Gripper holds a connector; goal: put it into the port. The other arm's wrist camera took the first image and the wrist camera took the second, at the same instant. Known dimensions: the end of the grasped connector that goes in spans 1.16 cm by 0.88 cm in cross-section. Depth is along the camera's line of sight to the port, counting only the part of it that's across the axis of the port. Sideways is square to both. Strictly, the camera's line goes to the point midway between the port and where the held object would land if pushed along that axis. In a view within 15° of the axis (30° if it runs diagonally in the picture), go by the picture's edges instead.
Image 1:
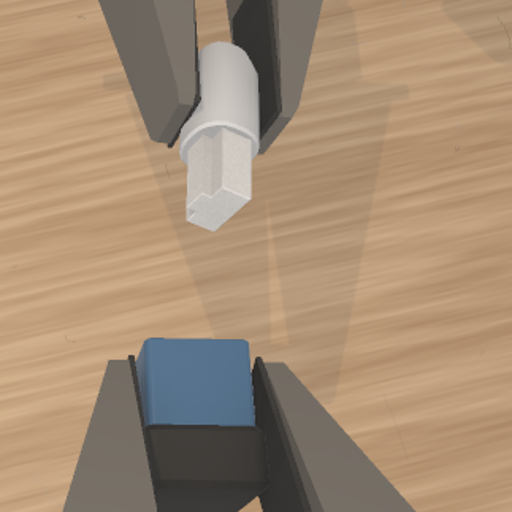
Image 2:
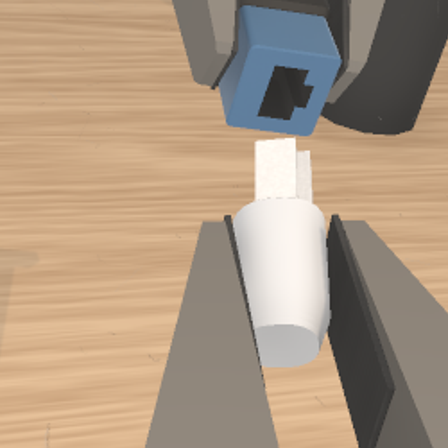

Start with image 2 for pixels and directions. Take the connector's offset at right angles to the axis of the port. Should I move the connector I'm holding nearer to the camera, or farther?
I should move it farther.
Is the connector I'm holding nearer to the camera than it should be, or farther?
It's nearer than it should be.
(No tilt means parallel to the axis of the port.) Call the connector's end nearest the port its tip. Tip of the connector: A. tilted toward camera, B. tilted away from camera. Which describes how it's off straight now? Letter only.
A
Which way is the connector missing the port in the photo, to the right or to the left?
It's missing it to the left.
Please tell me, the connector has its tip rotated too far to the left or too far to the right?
Too far to the right.
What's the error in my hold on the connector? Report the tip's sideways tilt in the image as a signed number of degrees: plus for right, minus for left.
9.2°
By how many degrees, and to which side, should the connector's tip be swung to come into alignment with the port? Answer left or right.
9.2 degrees, left
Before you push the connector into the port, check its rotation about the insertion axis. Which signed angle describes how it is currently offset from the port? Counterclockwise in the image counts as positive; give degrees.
+22.8°
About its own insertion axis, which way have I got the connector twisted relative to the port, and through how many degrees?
Counterclockwise, through 22.8 degrees.
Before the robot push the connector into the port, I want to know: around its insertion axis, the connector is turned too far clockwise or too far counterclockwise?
Too far counterclockwise
